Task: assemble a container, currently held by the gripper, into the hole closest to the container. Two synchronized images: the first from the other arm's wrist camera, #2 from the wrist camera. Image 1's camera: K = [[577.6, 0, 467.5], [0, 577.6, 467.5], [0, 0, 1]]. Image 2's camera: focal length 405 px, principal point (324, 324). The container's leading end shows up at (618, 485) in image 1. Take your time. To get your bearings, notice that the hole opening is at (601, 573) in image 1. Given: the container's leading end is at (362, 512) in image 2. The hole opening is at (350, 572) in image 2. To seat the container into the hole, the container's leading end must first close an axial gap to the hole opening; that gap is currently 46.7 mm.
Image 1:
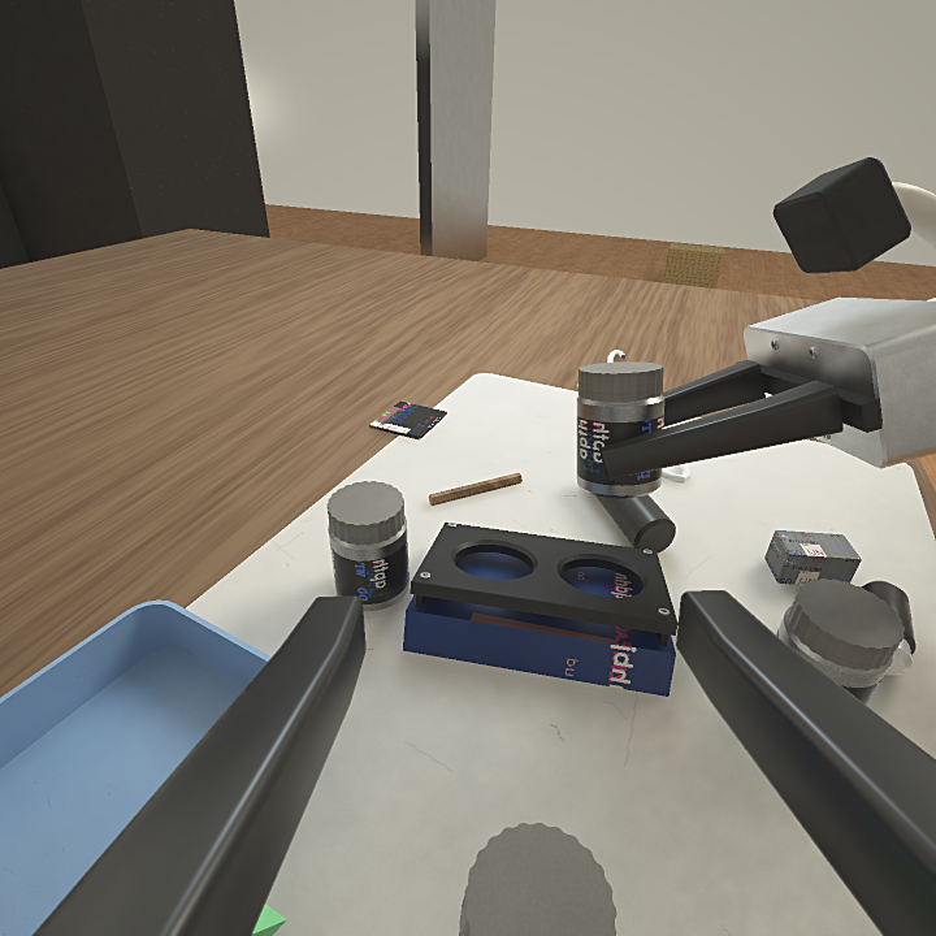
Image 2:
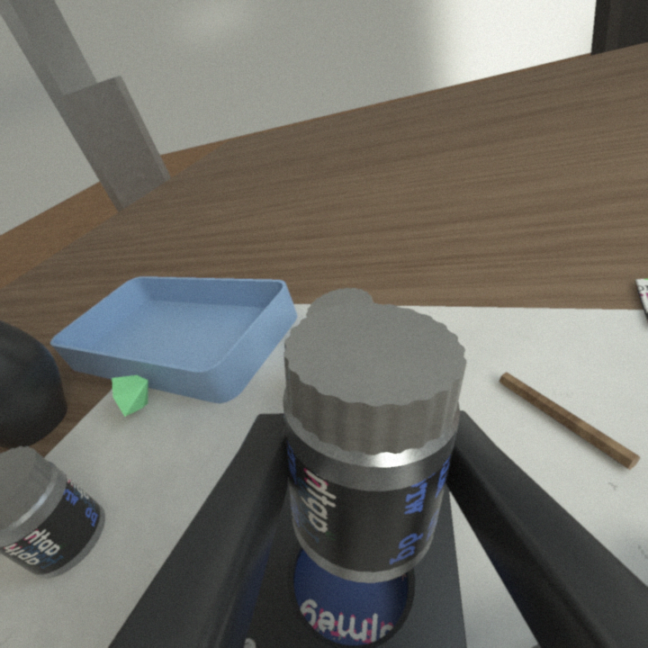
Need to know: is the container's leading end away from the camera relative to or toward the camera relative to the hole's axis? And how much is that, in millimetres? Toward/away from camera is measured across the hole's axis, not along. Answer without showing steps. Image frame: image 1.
Away, 2.2 mm

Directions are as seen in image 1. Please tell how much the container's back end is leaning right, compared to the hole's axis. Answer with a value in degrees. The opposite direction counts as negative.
-7

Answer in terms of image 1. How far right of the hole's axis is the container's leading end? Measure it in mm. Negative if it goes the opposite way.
1.3

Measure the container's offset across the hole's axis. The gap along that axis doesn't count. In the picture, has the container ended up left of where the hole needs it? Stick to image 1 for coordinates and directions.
No
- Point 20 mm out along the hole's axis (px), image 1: (607, 537)
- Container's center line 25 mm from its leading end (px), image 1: (619, 435)
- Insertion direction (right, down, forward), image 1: [-0.07, 0.95, 0.31]
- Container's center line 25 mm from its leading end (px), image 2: (366, 450)
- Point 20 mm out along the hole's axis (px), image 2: (352, 547)
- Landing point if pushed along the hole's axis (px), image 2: (356, 577)
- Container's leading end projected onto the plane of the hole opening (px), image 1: (604, 572)

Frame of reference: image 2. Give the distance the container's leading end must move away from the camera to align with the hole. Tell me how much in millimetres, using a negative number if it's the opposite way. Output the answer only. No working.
1.5
